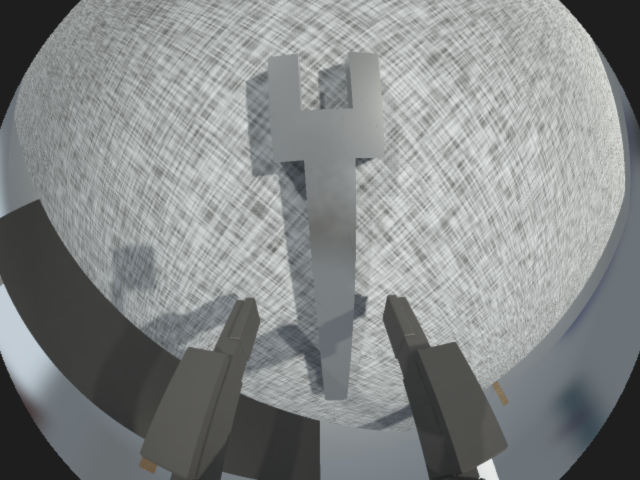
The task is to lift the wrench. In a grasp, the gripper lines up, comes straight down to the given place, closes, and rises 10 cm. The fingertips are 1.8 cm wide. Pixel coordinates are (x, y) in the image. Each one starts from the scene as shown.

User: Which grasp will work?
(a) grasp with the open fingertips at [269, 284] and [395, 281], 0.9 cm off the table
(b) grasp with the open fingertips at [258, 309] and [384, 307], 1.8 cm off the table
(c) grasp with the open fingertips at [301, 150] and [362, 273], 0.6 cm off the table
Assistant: (a)

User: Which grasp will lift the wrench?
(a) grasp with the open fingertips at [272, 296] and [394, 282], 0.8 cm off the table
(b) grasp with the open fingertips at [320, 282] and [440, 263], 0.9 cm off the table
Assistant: (a)

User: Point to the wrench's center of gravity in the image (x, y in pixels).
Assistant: [334, 286]

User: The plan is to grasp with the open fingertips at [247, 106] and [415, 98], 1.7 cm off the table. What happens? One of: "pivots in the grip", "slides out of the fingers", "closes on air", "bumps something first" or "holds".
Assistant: closes on air

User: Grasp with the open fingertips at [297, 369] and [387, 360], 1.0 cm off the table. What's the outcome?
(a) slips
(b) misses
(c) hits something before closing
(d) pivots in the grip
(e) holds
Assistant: d

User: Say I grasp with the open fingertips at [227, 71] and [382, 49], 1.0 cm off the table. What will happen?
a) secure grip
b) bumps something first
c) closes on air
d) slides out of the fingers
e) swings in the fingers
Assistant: e

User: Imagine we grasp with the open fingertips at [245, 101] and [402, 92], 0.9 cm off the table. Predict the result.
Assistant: It swings in the fingers, since they grip too far from its center of mass.
